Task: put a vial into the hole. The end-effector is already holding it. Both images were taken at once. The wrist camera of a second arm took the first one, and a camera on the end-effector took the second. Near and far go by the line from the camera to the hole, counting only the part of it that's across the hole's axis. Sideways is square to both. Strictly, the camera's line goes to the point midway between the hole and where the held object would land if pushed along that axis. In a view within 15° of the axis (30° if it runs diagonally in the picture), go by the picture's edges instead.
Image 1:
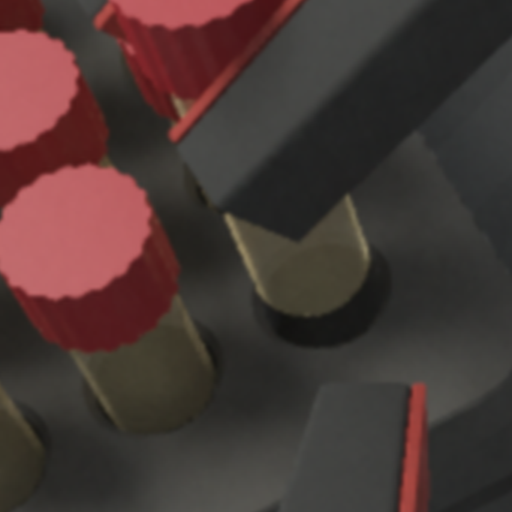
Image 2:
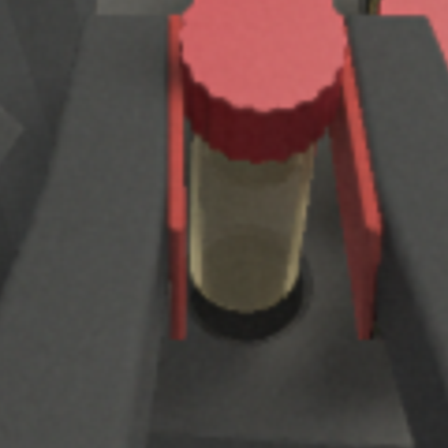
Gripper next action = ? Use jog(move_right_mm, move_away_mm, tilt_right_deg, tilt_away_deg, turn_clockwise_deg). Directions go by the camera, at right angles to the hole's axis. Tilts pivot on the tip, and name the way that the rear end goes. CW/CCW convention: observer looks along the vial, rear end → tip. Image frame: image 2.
jog(0.5, -0.1, 0, 0, 0)
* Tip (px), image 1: x=313, y=271
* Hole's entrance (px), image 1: x=321, y=290
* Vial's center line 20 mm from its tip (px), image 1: x=268, y=156
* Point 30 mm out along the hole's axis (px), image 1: x=254, y=117
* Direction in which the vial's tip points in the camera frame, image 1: [0.13, 0.51, 0.85]
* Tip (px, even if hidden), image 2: x=243, y=265
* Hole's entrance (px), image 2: x=246, y=283
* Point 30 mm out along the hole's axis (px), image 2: x=257, y=157
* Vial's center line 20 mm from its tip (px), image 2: x=250, y=181
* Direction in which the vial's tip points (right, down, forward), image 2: [0.00, 0.55, 0.84]
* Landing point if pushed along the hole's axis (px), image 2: x=242, y=281
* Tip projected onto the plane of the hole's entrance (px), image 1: x=322, y=294

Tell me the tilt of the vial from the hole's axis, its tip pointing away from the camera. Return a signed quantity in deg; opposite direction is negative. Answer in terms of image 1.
0
